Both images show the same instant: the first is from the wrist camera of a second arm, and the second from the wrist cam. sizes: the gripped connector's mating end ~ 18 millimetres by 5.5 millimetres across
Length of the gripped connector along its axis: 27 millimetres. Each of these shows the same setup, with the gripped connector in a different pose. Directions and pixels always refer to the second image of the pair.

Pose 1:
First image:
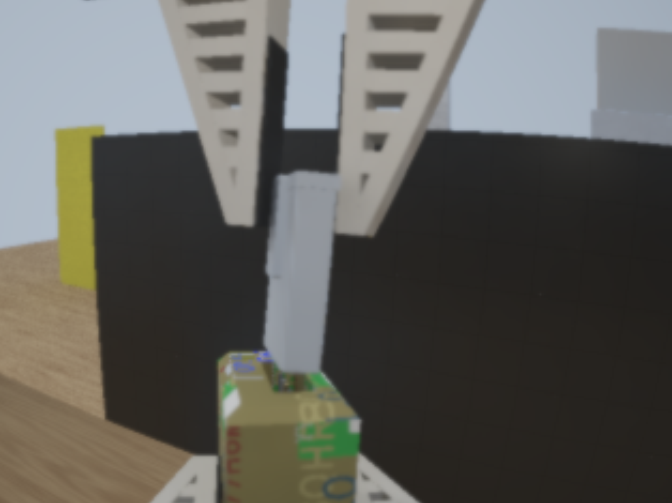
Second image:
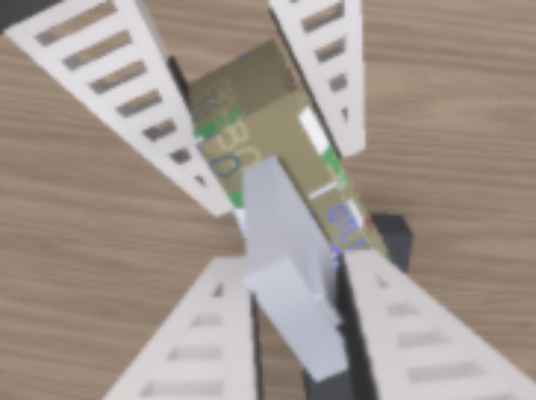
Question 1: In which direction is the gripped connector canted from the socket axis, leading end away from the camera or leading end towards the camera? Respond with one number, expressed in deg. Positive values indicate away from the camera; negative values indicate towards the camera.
-1
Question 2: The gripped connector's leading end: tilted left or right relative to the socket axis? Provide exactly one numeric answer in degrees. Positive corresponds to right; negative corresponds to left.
5
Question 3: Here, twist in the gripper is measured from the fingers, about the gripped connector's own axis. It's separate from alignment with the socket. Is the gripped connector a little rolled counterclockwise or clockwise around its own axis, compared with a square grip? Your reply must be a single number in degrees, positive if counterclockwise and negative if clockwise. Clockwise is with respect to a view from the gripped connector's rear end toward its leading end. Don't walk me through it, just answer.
27

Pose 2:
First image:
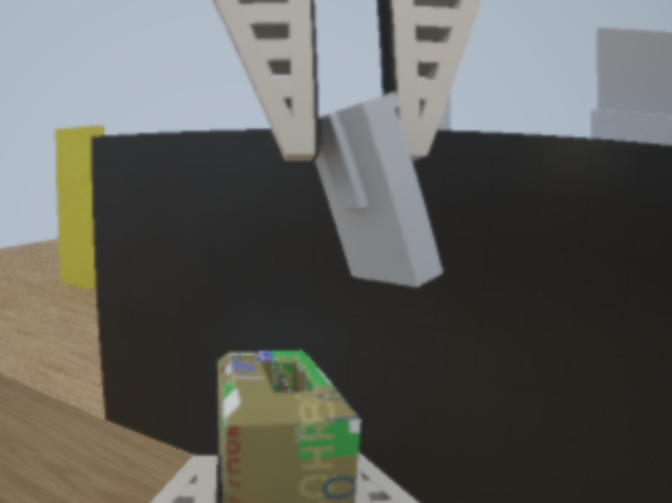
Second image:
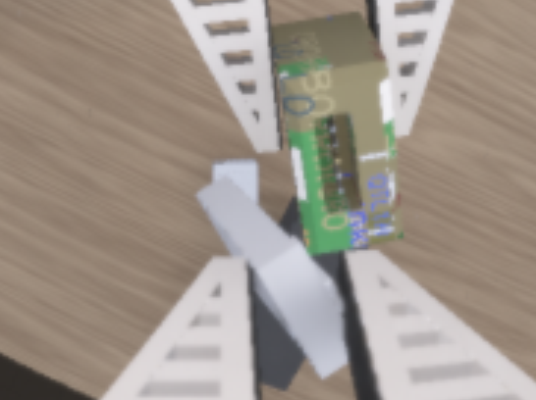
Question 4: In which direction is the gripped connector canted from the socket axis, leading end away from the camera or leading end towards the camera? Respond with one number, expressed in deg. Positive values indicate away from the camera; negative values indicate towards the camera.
6
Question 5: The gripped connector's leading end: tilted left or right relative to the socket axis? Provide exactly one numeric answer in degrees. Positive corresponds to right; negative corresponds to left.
-19
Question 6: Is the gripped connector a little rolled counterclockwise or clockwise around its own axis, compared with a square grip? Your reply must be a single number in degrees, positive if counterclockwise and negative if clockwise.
25
